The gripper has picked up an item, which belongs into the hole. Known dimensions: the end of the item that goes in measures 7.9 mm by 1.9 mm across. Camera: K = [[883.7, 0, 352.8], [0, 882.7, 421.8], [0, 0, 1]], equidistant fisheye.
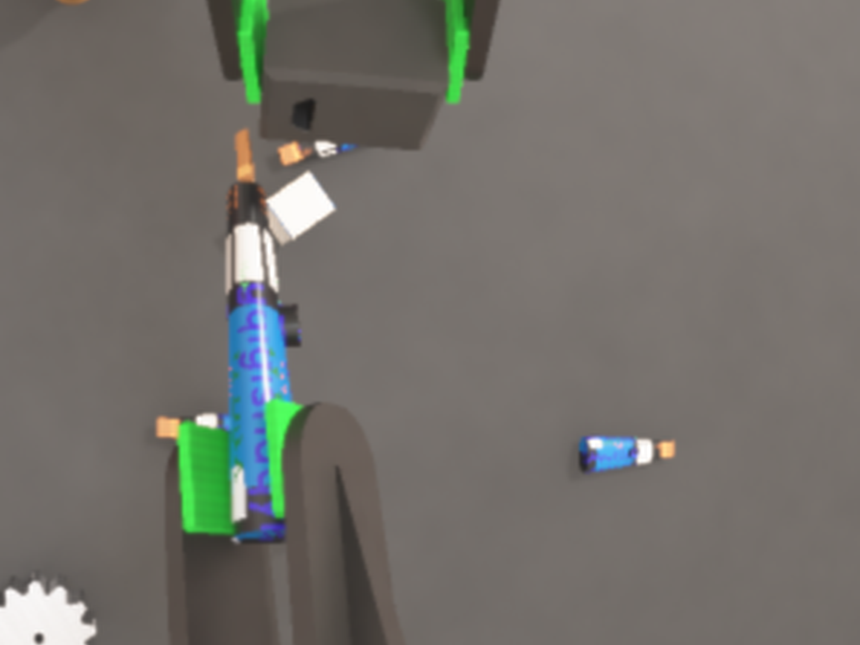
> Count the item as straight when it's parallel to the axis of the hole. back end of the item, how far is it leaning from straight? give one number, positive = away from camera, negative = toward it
-2°
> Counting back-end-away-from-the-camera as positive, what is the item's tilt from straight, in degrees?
-2 degrees
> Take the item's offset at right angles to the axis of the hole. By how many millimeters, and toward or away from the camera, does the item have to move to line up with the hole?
8.0 mm toward the camera.
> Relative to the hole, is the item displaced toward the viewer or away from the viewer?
Away from the viewer
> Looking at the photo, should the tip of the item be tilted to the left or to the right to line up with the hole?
To the right.
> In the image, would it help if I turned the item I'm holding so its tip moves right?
Yes
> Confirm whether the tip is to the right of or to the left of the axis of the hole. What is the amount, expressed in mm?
Left, 8.2 mm
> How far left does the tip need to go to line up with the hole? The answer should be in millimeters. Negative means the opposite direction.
-8.2
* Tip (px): [243, 142]
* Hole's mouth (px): [302, 115]
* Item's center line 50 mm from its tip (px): [266, 478]
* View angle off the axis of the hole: 58°
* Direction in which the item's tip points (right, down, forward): [-0.10, -0.97, 0.22]
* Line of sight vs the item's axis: 59°
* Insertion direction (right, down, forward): [0.02, -0.98, 0.20]
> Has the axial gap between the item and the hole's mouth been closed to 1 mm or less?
Yes
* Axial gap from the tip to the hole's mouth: 0.3 mm
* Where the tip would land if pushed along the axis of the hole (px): [243, 140]
